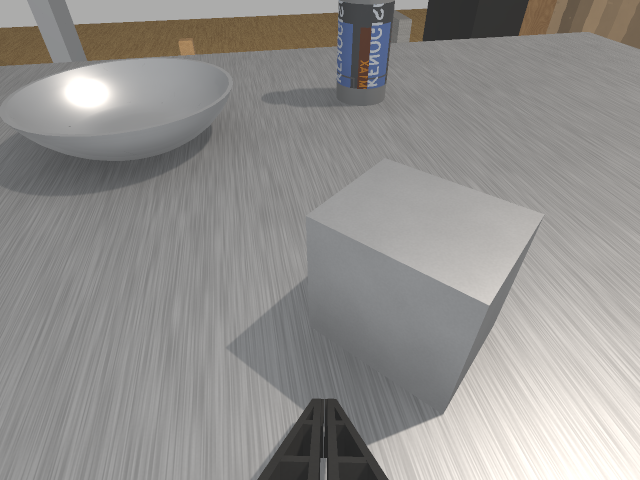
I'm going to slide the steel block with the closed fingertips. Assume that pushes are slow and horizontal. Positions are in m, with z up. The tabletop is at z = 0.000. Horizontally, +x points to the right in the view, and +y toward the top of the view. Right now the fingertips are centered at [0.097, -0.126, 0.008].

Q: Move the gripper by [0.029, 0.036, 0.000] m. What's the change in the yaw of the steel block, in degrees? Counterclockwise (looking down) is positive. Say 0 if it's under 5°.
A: 0

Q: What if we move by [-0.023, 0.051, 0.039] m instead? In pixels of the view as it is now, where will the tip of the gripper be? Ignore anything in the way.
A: [259, 226]

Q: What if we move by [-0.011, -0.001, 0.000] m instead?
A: [292, 414]
